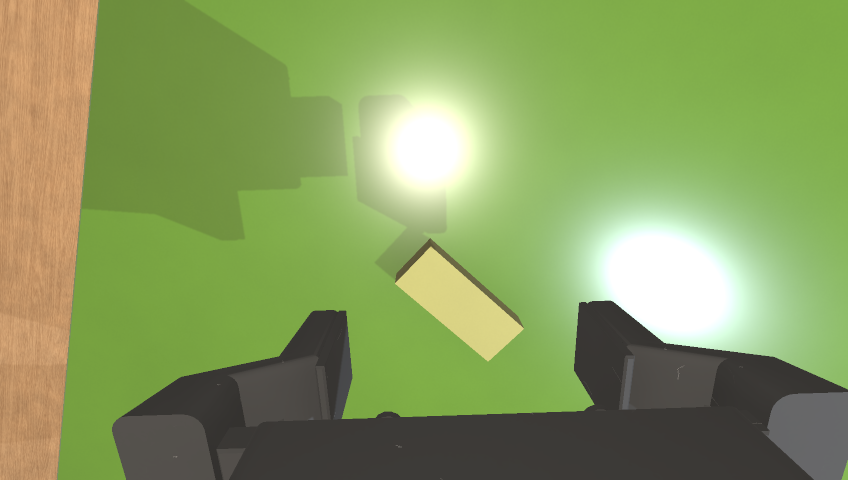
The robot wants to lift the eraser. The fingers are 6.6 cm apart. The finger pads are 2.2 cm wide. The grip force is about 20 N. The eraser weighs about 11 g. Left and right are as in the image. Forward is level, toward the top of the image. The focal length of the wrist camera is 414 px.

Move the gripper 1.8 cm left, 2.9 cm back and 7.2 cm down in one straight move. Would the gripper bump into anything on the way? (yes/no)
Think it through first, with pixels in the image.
Path of the gripper's tip: [462, 340] to [409, 317]
Height above the table: 5.9 cm to -1.2 cm
After 5.4 cm, a finger hits the eraser at [501, 308].
Answer: yes

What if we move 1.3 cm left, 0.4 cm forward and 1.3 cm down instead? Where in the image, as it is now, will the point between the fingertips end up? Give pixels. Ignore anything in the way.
[418, 309]

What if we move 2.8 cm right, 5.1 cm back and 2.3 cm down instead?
[525, 426]

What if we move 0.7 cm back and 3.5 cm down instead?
[453, 309]

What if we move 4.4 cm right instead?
[611, 339]

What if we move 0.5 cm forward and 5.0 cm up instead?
[491, 464]

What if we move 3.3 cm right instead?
[573, 340]
